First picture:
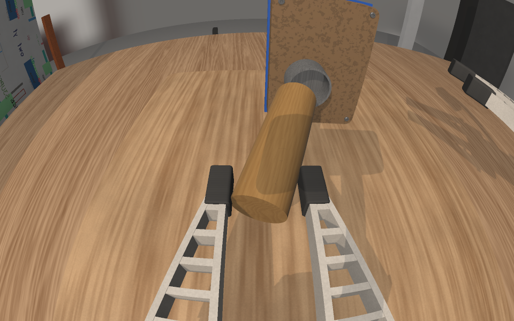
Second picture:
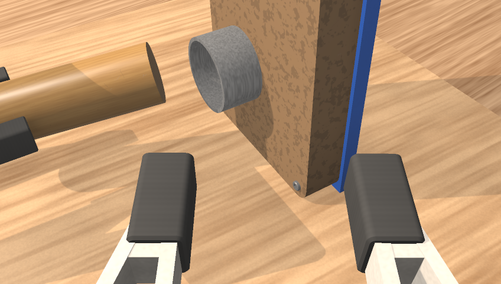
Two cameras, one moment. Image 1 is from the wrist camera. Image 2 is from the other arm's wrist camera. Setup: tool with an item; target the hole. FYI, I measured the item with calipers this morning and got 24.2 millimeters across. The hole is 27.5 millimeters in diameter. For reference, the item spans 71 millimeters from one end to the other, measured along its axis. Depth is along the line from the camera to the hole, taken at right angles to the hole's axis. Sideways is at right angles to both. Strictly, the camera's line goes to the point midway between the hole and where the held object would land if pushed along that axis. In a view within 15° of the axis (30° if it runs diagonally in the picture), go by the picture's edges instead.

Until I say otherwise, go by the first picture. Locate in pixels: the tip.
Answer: x=295, y=99
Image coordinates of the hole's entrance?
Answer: x=309, y=89
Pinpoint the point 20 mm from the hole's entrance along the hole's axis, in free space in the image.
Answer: x=316, y=105
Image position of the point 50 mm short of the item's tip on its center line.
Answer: x=272, y=168
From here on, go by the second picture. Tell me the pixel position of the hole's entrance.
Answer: x=205, y=75
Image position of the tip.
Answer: x=156, y=72
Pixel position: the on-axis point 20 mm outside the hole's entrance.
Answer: x=157, y=92
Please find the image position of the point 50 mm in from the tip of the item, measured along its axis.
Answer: x=30, y=107
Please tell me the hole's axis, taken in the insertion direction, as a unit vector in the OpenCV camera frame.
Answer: [0.86, -0.36, 0.36]
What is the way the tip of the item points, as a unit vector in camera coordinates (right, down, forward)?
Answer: [0.96, -0.27, 0.03]
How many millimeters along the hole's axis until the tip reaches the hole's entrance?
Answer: 15.6 mm
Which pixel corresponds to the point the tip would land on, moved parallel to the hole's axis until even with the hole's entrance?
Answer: x=192, y=60
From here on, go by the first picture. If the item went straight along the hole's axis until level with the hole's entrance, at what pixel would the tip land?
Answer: x=292, y=87
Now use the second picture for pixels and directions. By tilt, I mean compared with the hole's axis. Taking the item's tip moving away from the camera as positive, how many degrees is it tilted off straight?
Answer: -21°
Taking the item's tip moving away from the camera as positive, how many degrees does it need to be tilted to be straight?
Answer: 21°
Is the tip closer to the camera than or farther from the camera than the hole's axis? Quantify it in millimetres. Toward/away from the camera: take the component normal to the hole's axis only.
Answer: Farther, 8.9 mm
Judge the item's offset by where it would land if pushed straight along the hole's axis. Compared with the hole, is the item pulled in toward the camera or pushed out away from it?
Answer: Pushed out
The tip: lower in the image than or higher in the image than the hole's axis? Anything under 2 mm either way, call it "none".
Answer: Higher
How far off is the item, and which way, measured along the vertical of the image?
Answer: 7.2 mm toward the top
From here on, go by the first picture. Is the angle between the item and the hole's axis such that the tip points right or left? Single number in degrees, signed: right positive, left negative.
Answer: 21
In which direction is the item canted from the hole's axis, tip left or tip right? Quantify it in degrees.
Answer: Right, 21 deg
